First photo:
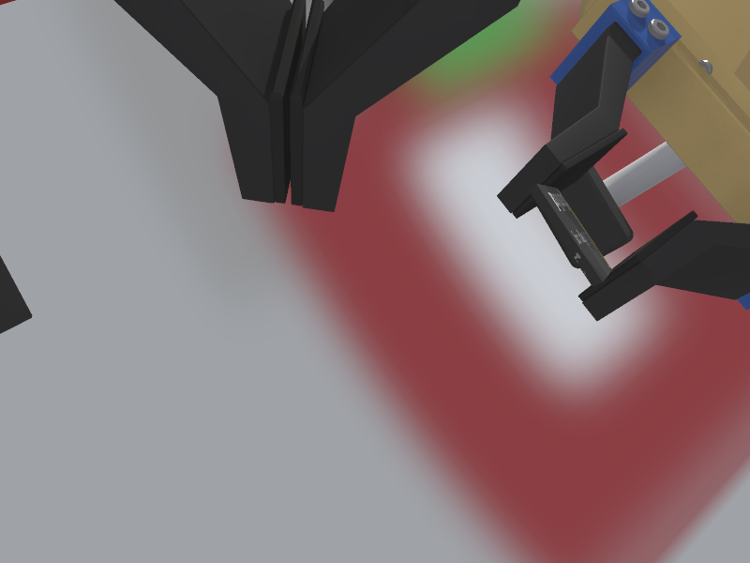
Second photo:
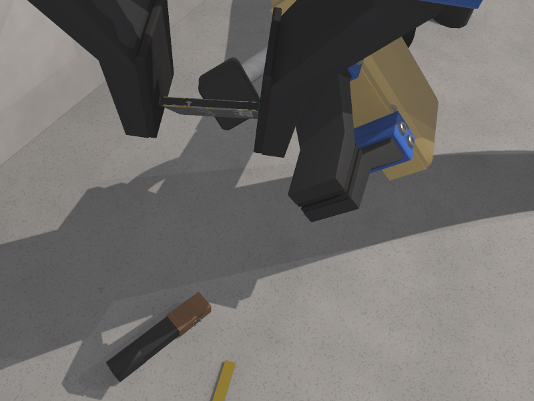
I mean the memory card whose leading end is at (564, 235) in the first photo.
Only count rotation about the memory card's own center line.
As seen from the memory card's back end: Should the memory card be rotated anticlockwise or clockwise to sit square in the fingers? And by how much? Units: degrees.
5° clockwise
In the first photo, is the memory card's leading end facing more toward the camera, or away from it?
toward
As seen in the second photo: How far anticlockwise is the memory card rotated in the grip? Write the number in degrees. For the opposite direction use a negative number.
5
